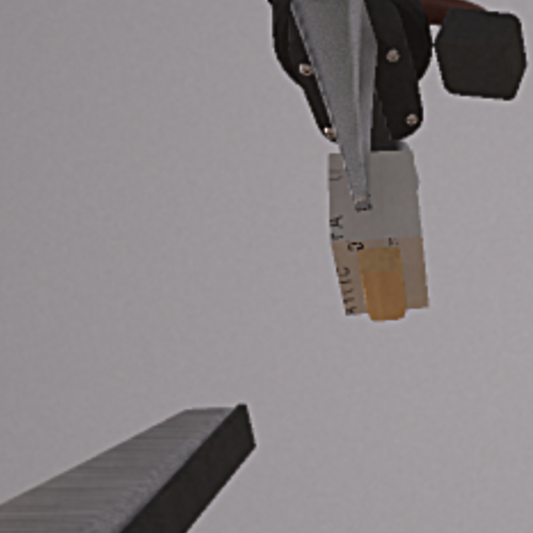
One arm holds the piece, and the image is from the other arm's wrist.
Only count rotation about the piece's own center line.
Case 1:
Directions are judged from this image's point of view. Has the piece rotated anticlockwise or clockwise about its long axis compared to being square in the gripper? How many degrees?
8.5° clockwise
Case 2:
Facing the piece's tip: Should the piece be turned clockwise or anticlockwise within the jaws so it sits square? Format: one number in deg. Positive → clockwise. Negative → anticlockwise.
-8.5
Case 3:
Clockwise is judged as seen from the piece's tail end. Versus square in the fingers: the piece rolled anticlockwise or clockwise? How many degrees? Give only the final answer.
8.5° anticlockwise
